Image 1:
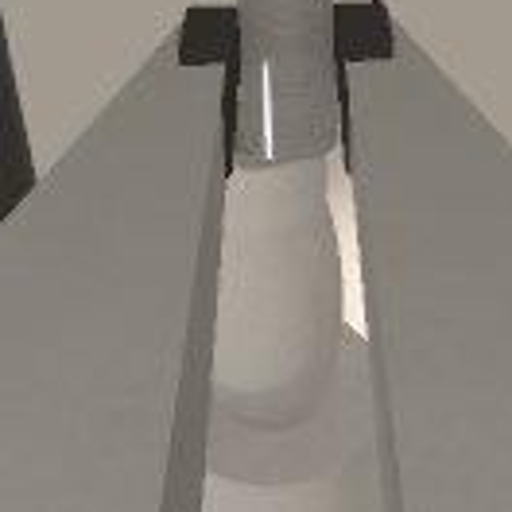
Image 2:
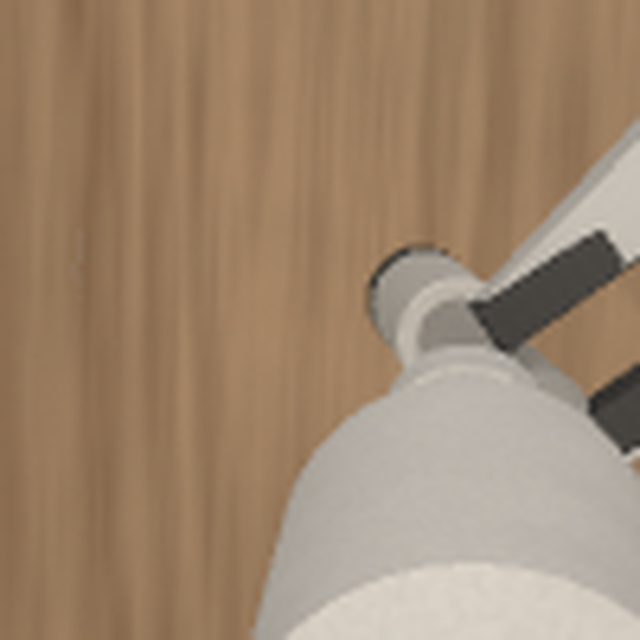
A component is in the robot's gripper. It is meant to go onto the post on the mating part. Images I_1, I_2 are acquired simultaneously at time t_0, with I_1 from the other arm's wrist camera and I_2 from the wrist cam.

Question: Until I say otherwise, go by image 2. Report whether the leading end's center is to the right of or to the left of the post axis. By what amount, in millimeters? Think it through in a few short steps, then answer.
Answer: Leading end at (465, 425), post at (537, 421)
Gap along the axis ≈ 1.4 mm
Pushed straight on, it lands at (463, 423)
Its miss has a component of 73.9 px to the left
Scale that way ≈ 9.58 px/mm
Offset = 73.9 / 9.58 = 7.7 mm
So: 7.7 mm left

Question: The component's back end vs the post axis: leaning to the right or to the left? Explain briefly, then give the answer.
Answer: Leading end at (465, 425)
50 mm back along its center line: (468, 596)
If it were straight, that would be at (552, 542)
The difference has a component of 81.4 px to the left
At about 12.75 px/mm, that's 81.4 / 12.75 = 6.4 mm
Its back end leans asin(6.4 / 50) = 7° that way, so its leading end points to the right
So: left

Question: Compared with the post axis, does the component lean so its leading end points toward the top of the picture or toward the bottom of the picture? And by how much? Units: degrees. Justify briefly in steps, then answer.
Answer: Leading end at (465, 425)
50 mm back along its center line: (468, 596)
If it were straight, that would be at (552, 542)
The difference has a component of 54.4 px toward the bottom of the picture
At about 12.57 px/mm, that's 54.4 / 12.57 = 4.3 mm
Its back end leans asin(4.3 / 50) = 5° that way, so its leading end points toward the top of the picture
So: 5 deg up
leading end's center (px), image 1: (255, 125)
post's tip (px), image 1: (291, 138)
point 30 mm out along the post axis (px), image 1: (301, 364)
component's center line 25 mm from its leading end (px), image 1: (264, 286)
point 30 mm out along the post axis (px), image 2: (595, 482)
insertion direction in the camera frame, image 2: [-0.09, -0.13, 0.99]
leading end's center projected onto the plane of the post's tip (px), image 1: (255, 114)
